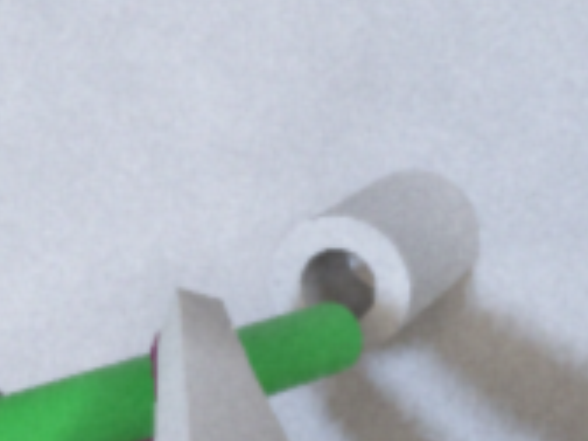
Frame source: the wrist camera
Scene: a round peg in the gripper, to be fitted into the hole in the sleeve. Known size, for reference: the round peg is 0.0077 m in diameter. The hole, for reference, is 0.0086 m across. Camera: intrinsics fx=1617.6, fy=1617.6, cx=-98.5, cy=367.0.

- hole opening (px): (337, 286)
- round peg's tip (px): (330, 337)
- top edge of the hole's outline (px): (341, 248)
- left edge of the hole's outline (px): (300, 279)
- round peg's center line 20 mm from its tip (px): (216, 373)
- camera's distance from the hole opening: 18.3 cm
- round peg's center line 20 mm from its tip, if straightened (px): (257, 394)
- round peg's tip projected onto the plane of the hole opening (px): (354, 318)
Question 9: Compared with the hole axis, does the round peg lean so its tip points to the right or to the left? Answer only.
right
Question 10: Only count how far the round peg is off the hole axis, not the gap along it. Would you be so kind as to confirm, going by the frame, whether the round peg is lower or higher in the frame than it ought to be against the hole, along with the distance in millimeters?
Lower, 3 mm
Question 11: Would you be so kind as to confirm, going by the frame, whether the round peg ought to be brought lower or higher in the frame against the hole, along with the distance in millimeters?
Higher, 3 mm
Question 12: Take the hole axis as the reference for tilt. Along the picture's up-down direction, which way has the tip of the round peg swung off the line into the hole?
Downward
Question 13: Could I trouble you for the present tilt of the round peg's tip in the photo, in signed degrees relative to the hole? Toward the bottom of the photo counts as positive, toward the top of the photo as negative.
+3°
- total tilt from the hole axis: 13°
